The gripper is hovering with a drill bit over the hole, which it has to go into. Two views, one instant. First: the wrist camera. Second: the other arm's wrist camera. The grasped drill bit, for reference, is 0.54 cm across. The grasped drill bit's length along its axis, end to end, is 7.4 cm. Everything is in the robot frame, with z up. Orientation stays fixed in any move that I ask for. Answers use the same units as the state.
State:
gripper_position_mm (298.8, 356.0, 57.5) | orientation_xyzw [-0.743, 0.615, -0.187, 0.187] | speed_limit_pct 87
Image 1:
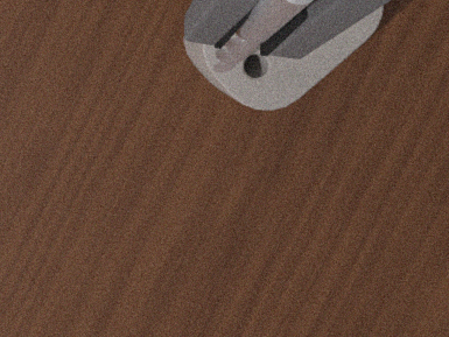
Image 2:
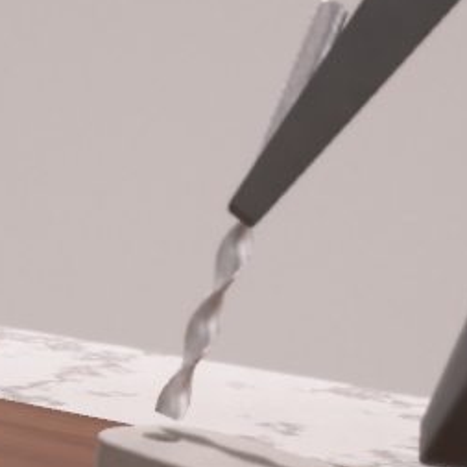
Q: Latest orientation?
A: [-0.743, 0.615, -0.187, 0.187]
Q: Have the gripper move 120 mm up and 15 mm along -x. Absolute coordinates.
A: (283.8, 356.0, 177.5)
